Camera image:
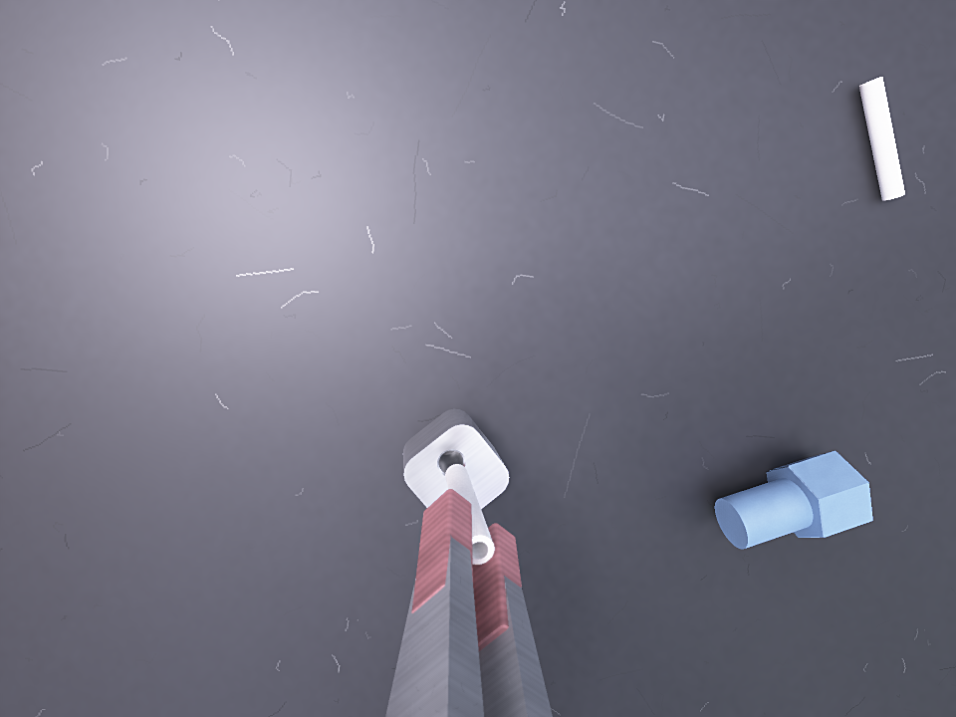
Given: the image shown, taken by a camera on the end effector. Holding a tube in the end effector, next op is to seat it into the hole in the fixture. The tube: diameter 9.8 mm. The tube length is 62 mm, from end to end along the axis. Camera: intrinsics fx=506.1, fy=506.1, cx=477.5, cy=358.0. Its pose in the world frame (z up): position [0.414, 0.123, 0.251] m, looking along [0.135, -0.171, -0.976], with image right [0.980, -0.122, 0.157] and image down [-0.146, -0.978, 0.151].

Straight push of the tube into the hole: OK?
Yes. It's lined up and straight, so slide it straight in.
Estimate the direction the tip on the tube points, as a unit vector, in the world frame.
[0.00, 0.00, -1.00]
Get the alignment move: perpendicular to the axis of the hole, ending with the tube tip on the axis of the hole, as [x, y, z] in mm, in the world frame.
[-0.6, -0.5, 0.0]
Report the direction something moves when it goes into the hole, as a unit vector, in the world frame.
[0.00, 0.00, -1.00]
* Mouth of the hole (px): [451, 463]
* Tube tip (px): [456, 475]
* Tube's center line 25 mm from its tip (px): [464, 499]
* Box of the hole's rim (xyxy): [438, 451, 463, 475]
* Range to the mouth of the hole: 23.8 cm
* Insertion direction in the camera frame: [-0.16, -0.15, 0.98]
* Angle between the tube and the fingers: 14 deg
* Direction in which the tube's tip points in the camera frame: [-0.15, -0.15, 0.98]
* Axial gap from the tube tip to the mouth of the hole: 16.1 mm
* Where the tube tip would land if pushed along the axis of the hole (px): [452, 461]
